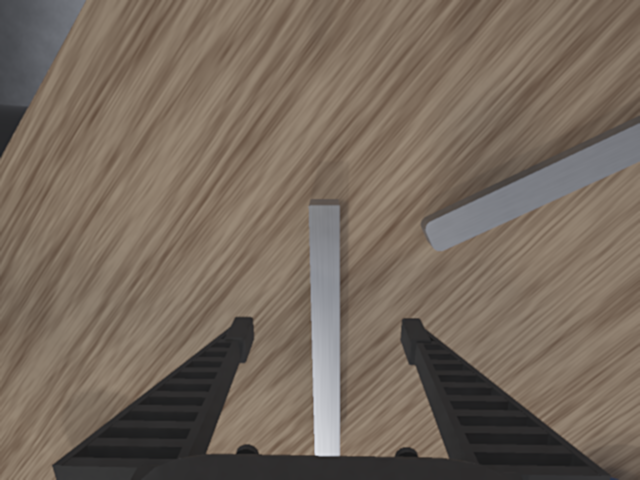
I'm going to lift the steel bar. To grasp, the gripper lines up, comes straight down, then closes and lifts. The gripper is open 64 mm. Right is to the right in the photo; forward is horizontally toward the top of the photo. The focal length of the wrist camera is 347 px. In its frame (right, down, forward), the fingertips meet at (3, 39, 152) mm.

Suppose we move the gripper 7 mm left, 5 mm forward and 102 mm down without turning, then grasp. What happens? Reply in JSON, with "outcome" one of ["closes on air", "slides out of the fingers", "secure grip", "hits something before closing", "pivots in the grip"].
{"outcome": "pivots in the grip"}
